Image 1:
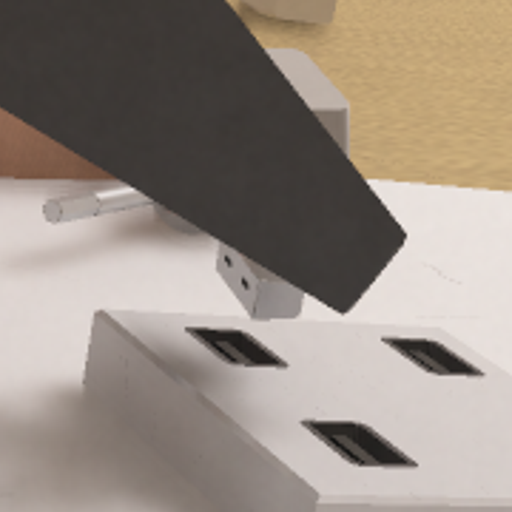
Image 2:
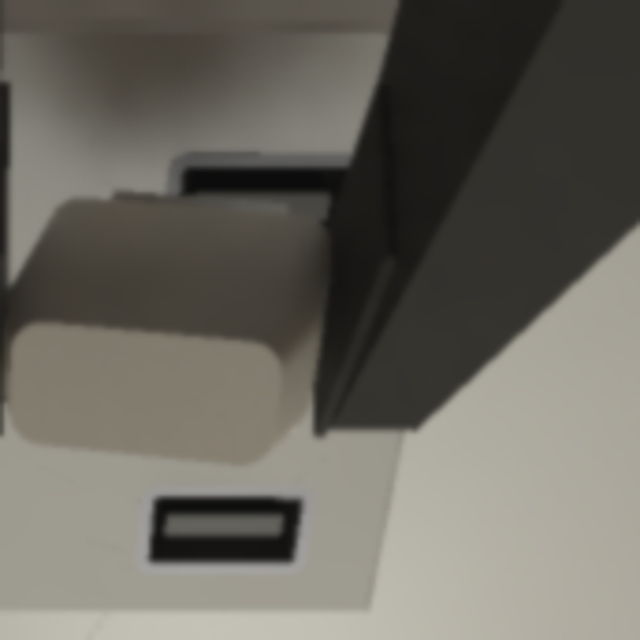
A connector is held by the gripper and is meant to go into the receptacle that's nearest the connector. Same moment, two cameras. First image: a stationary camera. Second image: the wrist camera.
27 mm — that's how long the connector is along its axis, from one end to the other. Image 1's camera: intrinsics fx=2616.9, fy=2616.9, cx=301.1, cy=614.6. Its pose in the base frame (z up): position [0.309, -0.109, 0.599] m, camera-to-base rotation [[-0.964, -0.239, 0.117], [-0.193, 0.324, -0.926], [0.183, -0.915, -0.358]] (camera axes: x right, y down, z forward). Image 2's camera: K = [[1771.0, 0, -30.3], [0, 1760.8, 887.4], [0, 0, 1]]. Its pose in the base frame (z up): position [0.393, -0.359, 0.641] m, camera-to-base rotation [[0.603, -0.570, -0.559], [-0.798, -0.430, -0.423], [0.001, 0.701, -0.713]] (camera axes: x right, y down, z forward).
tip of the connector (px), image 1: (256, 293)
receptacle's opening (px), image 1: (236, 347)
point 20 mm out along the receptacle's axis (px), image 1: (265, 185)
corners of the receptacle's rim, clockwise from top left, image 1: (190, 329), (239, 332), (282, 365), (232, 363)
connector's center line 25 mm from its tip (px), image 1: (293, 98)
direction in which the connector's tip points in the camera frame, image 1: [-0.17, 0.80, 0.57]
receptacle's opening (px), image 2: (263, 211)
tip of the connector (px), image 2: (197, 241)
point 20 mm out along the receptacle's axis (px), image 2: (300, 342)
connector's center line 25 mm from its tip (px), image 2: (148, 379)
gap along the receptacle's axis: 8.4 mm
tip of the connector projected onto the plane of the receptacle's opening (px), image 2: (186, 190)
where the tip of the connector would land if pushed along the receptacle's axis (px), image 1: (244, 362)
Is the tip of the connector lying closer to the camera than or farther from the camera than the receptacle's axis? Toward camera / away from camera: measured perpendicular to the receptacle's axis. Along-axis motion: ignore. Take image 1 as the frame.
closer
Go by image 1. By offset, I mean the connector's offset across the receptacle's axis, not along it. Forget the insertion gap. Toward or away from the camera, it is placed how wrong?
Too much toward the camera
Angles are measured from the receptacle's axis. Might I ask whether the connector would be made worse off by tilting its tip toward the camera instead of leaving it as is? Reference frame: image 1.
No
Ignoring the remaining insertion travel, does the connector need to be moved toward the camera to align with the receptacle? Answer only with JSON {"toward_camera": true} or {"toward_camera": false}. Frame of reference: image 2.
{"toward_camera": false}
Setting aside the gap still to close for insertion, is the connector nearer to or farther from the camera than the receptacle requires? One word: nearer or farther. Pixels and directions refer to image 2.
nearer
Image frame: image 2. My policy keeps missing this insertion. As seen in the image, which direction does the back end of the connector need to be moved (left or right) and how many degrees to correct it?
Right, 9.6 degrees
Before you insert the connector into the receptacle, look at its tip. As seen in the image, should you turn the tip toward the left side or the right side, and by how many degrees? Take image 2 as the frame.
The left side, 9.6 degrees
